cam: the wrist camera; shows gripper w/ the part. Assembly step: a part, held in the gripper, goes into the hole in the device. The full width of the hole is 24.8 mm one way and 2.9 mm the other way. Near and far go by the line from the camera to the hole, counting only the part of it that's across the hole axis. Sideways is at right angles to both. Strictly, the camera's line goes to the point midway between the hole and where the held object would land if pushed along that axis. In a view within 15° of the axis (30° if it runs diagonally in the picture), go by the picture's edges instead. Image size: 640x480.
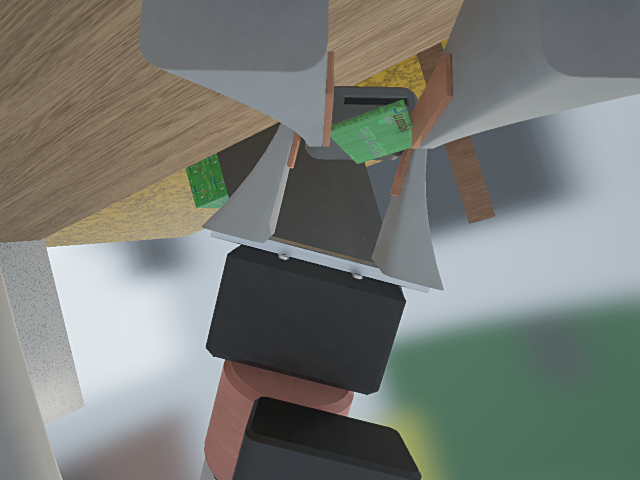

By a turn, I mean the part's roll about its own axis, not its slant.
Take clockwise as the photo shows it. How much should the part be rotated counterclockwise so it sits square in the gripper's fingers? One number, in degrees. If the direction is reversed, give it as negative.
-11

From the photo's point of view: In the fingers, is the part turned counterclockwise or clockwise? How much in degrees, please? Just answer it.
Counterclockwise, 11°

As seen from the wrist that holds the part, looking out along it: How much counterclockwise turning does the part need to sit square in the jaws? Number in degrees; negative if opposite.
-11
